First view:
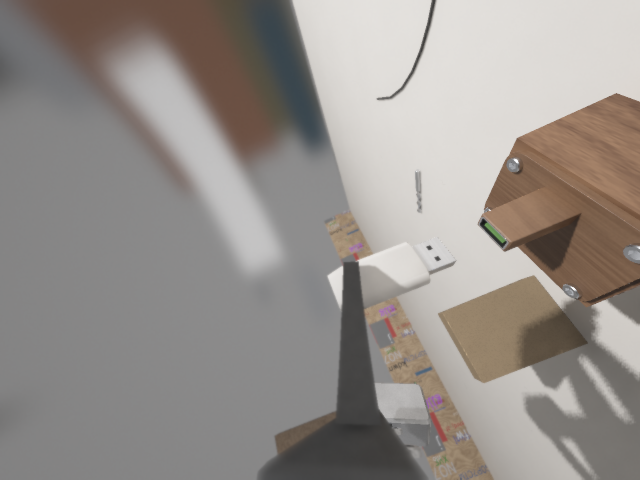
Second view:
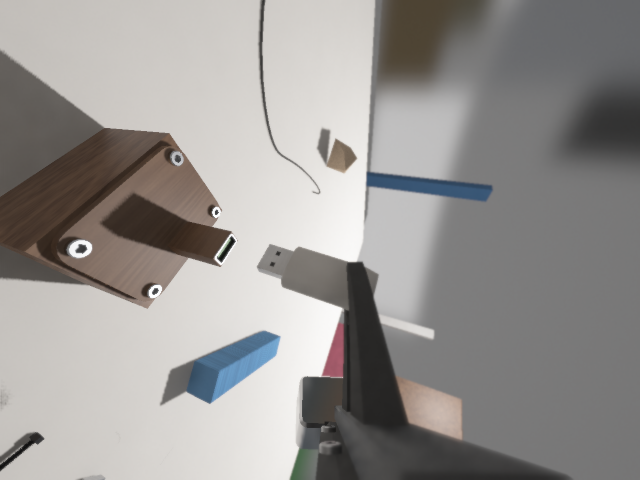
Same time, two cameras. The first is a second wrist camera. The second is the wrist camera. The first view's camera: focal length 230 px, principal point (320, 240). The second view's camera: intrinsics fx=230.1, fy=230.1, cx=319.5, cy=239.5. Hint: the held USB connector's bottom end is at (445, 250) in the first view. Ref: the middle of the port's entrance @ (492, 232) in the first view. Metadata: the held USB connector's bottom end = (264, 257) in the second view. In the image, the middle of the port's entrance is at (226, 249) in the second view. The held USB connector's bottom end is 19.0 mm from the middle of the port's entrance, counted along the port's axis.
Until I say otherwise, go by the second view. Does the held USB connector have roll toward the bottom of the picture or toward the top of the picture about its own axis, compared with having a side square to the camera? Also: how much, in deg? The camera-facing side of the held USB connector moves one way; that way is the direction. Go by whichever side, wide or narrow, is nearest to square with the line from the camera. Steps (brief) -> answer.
Across its tip, its midline runs from (257, 269) to (270, 246)
Square to the camera, that would run from (259, 271) to (269, 244)
So it's rolled about 24° toward the top of the picture
So: 24° up
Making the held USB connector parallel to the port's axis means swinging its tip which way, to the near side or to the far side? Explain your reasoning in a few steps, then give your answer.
If it were straight, the held USB connector would be seen about 61° from end-on
It's seen about 66° from end-on
Its back end leans 66 - 61 = 5° to the far side, so its tip points to the near side
So: far side
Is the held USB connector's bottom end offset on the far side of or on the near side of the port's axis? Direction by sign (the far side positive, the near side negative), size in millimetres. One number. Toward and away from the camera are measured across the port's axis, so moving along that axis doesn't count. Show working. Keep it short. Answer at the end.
The second view: tip at (264, 257), port at (226, 249)
The first view: tip at (445, 250), port at (492, 232)
Let g be the gap along the axis, d the offset away from the second view's camera, and s the offset downward in the second view
s ≈ -0.5 mm
In the second view it looks 15.2 mm out along the axis: 0.79 g + 0.62 d = 15.2
In the first view it looks 16.4 mm out along the axis: 0.86 g - 0.35 d - 0.36 s = 16.4
Solving: g = 19.0 mm, d = 0.3 mm
So: 0.3
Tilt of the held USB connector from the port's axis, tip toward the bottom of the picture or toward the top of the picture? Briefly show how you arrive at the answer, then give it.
Tip at (264, 257)
30 mm back along its center line: (331, 279)
If it were straight, that would be at (331, 274)
The difference has a component of 4.7 px toward the bottom of the picture
At about 2.59 px/mm, that's 4.7 / 2.59 = 1.8 mm
Its back end leans asin(1.8 / 30) = 3° that way, so its tip points toward the top of the picture
So: up
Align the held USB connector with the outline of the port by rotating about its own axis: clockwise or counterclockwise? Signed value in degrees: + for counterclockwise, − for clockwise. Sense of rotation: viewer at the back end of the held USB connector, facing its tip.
0
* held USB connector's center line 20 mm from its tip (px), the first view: (398, 269)
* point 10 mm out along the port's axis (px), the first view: (468, 243)
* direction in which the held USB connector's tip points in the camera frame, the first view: [0.93, -0.35, 0.04]
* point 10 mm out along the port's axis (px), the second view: (245, 253)
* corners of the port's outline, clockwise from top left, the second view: (231, 234), (236, 241), (221, 263), (215, 257)
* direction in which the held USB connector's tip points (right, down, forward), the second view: [-0.94, -0.27, 0.20]
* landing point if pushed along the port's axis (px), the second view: (227, 248)
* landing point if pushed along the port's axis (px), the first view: (491, 231)
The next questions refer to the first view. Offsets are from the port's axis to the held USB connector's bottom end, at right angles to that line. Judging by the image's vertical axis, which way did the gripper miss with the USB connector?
Up
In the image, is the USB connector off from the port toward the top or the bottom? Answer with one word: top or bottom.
top
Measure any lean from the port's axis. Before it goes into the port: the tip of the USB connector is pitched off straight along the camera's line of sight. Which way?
Away from the lens
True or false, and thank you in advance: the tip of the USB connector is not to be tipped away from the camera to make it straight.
True
